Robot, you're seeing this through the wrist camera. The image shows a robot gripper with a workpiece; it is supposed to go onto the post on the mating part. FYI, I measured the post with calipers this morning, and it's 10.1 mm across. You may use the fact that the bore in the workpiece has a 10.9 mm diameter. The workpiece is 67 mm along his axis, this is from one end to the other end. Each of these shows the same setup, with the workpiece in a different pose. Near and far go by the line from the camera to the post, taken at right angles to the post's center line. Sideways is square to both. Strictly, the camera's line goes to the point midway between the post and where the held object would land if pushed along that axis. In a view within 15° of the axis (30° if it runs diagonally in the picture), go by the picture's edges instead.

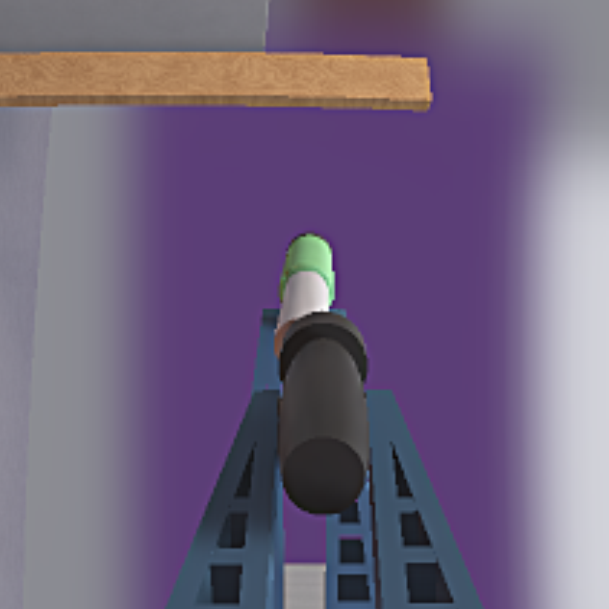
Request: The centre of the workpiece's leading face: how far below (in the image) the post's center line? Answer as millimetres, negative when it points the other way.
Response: +0.2
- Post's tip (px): x=301, y=345
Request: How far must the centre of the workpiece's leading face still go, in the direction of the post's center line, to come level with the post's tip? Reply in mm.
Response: Hard to tell when looking along the axis: probably 0 to 13 mm. A side view would help.

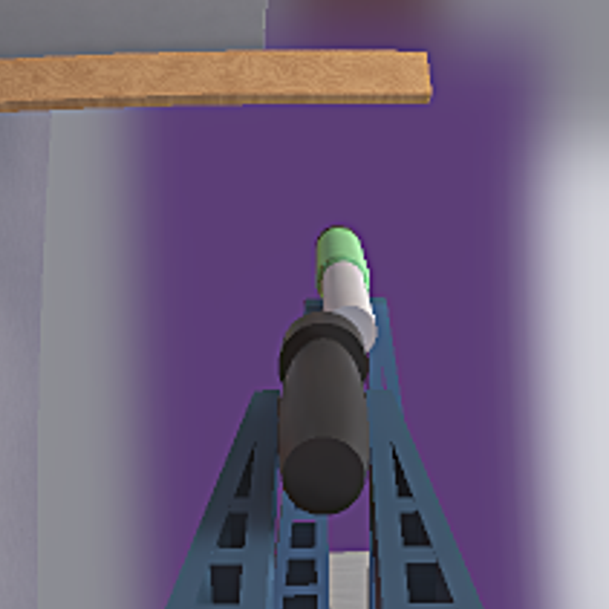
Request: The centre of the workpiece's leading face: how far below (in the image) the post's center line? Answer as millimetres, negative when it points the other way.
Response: +1.3
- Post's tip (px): x=349, y=331
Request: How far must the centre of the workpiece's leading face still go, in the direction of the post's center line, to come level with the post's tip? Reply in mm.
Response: Hard to tell when looking along the axis: probably 0 to 20 mm. A side view would help.

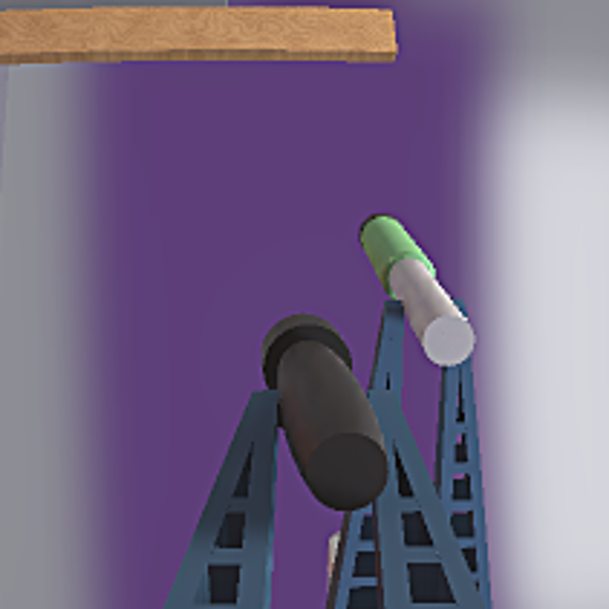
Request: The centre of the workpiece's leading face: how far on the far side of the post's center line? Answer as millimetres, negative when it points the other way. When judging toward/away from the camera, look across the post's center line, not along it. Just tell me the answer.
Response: -11.3
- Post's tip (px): x=448, y=340
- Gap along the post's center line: 14.0 mm

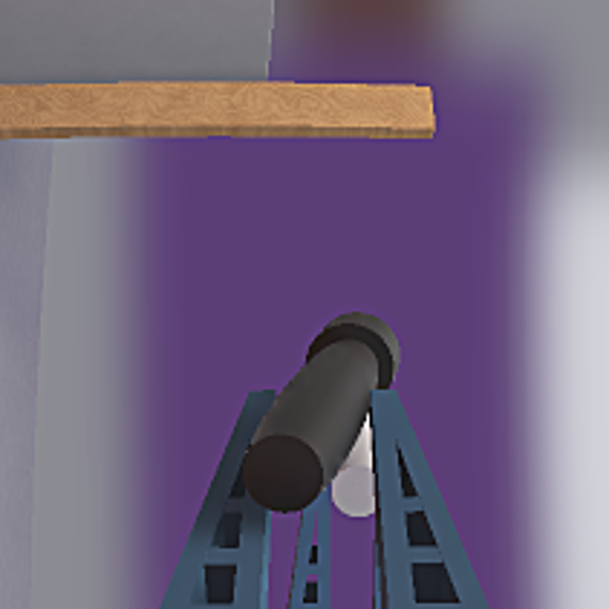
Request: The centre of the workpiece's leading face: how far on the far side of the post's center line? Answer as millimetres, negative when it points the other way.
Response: -26.1
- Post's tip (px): x=358, y=491
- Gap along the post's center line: 1.8 mm

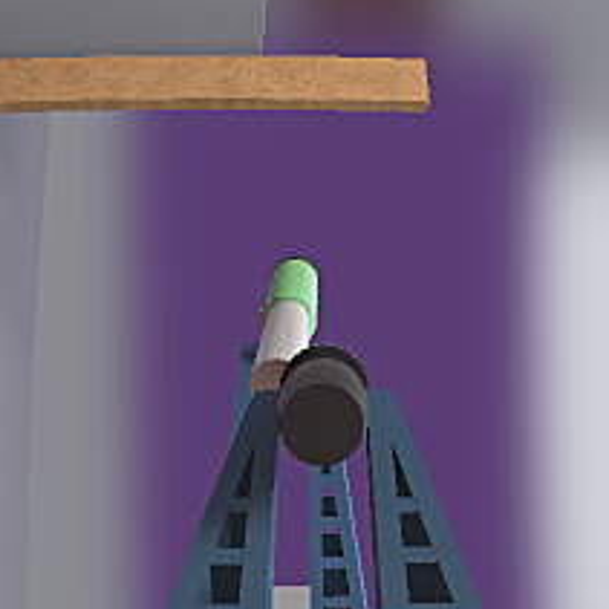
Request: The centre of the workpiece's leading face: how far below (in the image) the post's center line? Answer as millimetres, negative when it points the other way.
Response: -0.4
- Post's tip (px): x=277, y=385
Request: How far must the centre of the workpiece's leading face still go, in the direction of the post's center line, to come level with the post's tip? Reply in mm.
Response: Hard to tell when looking along the axis: probably 0 to 9 mm. A side view would help.

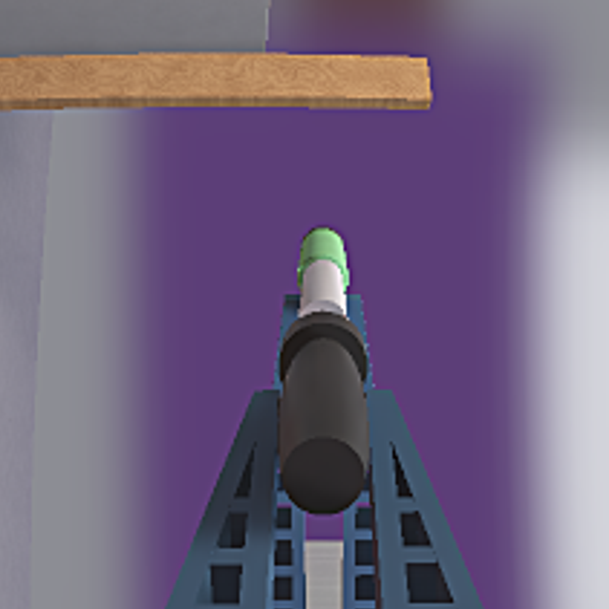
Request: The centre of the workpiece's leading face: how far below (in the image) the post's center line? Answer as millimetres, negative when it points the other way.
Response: 0.0
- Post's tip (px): x=322, y=324
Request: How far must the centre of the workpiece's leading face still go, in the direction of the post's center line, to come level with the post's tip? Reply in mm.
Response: Hard to tell when looking along the axis: probably 12 to 35 mm. A side view would help.

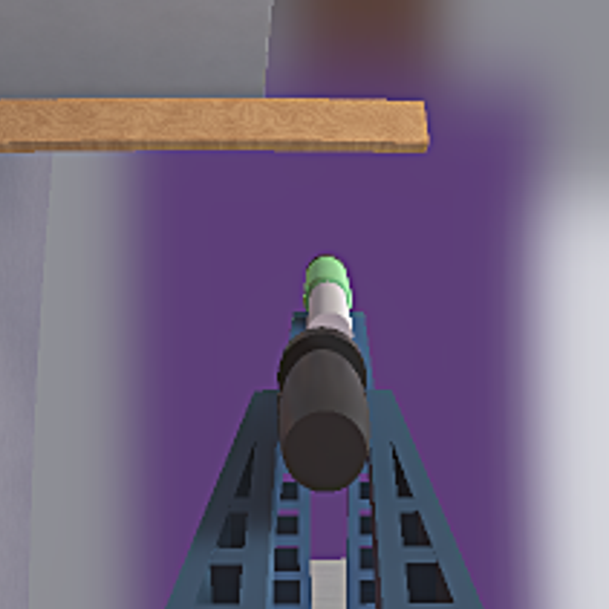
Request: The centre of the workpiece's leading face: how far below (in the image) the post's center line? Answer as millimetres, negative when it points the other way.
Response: -0.8
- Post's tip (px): x=329, y=335
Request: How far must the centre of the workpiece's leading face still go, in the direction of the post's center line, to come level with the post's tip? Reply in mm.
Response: Hard to tell when looking along the axis: probably 27 to 51 mm. A side view would help.

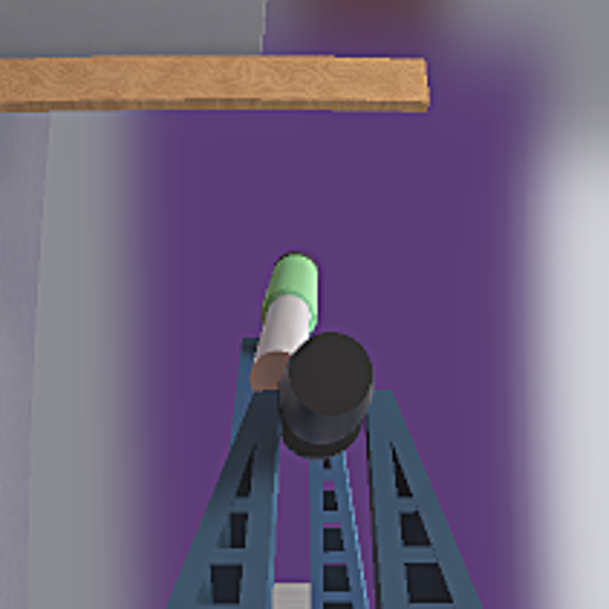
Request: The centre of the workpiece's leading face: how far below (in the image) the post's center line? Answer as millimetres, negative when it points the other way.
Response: +6.6
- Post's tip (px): x=277, y=378
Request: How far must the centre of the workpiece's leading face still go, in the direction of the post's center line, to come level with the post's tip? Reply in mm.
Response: Hard to tell when looking along the axis: probably 0 to 11 mm. A side view would help.
